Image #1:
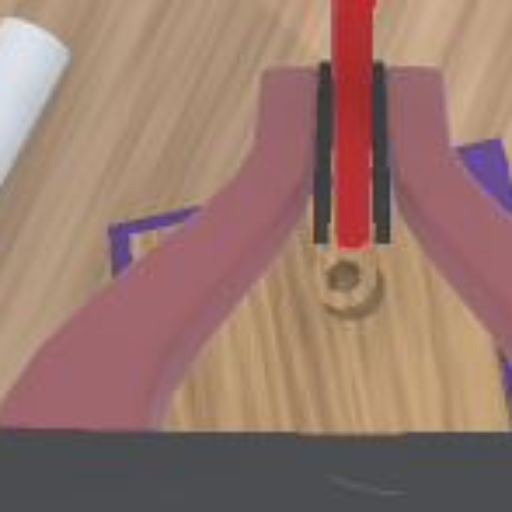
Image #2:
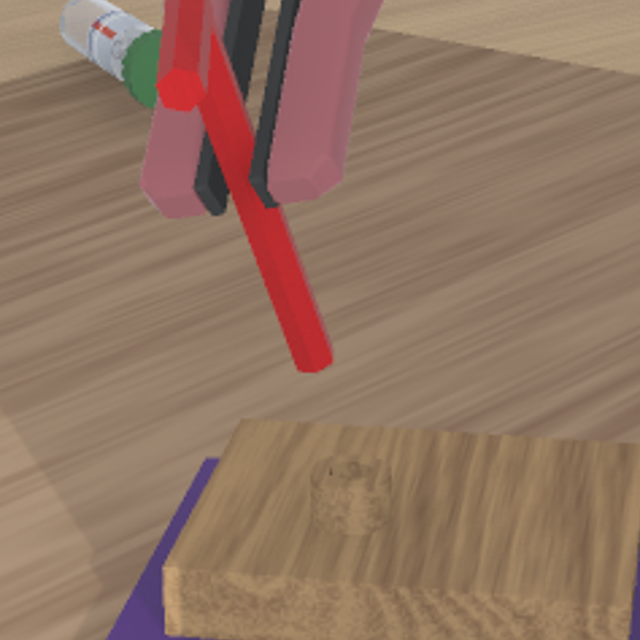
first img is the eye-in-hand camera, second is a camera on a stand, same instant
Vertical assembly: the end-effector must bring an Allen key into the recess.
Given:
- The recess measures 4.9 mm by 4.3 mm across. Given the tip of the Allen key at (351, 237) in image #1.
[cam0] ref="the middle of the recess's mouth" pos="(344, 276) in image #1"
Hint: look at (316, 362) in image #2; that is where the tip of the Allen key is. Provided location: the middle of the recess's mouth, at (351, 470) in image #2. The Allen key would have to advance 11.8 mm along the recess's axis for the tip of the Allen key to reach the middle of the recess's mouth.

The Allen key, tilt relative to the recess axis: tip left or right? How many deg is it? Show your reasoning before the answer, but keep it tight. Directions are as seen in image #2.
Tip at (316, 362)
30 mm back along its center line: (222, 107)
If it were straight, that would be at (317, 65)
The difference has a component of 92.8 px left
At about 10.72 px/mm, that's 92.8 / 10.72 = 8.7 mm
Its upper end leans asin(8.7 / 30) = 17° that way, so its tip points right
=> right, 17°
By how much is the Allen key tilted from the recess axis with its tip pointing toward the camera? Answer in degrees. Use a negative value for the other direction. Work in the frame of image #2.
-14
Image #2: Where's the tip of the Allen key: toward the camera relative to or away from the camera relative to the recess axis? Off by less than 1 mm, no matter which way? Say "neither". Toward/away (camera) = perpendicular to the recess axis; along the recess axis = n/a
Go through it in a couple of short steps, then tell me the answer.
Image #2: tip at (316, 362), recess at (351, 470)
Image #1: tip at (351, 237), recess at (344, 276)
Let g be the gap along the axis, d the offset away from image #2's camera, and s the offset to the right in image #2
s ≈ -3.6 mm
In image #2 it looks 10.9 mm out along the axis: 0.91 g + 0.41 d = 10.9
In image #1 it looks 3.3 mm out along the axis: 0.39 g - 0.89 d + 0.22 s = 3.3
Solving: g = 11.7 mm, d = 0.5 mm
=> neither
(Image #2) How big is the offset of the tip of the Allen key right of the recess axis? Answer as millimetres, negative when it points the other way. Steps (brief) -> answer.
Tip at (316, 362), recess at (351, 470)
Gap along the axis ≈ 11.8 mm
Pushed straight in, it lands at (316, 468)
Its miss has a component of 34.6 px left
Scale that way ≈ 9.71 px/mm
Offset = 34.6 / 9.71 = 3.6 mm
=> -3.6
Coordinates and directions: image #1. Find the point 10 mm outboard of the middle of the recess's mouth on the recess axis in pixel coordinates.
(325, 249)
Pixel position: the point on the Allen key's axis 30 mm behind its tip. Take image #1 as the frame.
(351, 56)
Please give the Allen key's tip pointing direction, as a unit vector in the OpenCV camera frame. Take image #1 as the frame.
[0.00, 0.70, 0.71]
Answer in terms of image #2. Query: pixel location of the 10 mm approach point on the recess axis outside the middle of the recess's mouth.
(351, 380)
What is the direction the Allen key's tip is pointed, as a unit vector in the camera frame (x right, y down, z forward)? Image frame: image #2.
[0.35, 0.71, 0.61]
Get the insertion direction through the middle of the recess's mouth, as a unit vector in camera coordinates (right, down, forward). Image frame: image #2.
[0.04, 0.88, 0.47]
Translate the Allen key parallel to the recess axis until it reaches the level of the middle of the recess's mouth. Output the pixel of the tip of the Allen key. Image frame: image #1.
(371, 270)
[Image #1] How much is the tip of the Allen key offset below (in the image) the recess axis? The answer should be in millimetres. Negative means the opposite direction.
-0.6
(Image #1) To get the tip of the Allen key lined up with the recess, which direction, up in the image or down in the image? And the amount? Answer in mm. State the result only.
down, 0.6 mm
